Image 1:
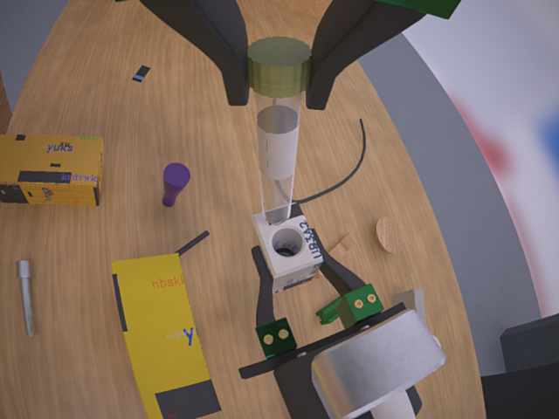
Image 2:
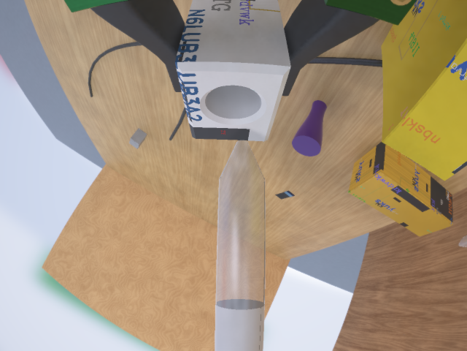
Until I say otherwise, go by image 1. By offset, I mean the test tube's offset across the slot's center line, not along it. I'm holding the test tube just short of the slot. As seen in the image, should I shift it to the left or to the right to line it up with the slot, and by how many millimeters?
To the right, 7.8 mm

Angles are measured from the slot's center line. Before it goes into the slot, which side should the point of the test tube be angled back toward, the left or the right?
It should be angled back toward the left.

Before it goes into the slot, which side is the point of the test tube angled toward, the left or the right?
It's angled toward the right.

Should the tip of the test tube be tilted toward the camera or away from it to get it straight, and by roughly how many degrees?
Away from the camera, 3°

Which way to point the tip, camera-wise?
Away from the camera.

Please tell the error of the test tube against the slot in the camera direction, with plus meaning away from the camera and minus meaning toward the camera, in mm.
+7.2 mm

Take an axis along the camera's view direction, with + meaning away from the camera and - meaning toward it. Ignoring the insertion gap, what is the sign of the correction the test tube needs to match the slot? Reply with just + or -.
-
